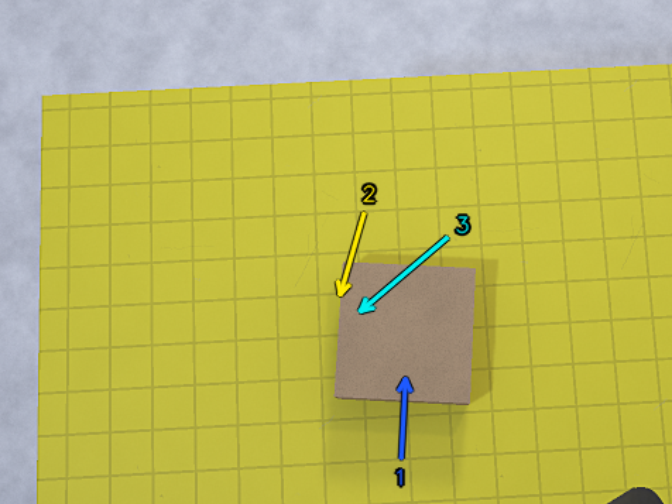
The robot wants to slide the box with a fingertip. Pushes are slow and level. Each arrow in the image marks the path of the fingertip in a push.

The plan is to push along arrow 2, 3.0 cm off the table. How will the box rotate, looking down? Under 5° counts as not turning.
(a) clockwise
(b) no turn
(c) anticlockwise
c
